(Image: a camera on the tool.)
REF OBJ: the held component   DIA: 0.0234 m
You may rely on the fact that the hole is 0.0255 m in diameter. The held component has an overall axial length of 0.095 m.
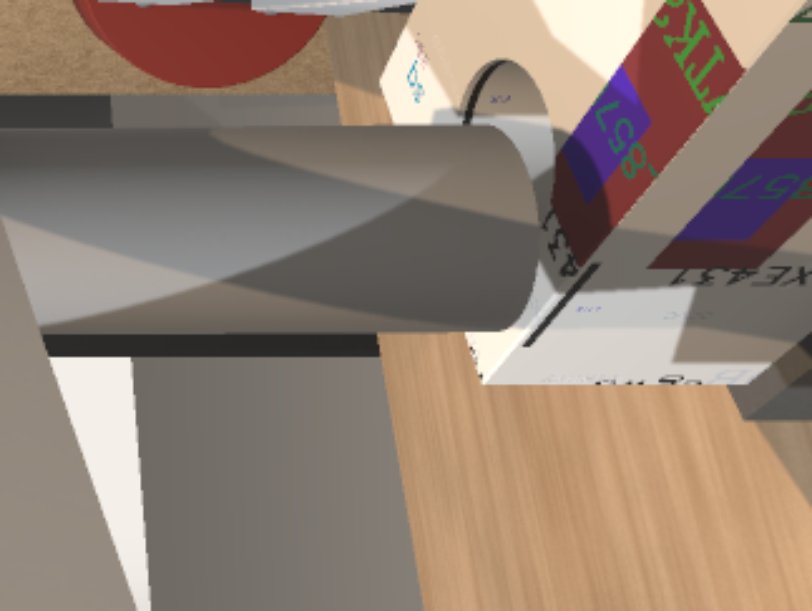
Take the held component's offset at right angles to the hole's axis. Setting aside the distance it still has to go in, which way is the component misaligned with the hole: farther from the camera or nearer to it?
Nearer
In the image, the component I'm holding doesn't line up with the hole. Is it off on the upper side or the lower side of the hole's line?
lower
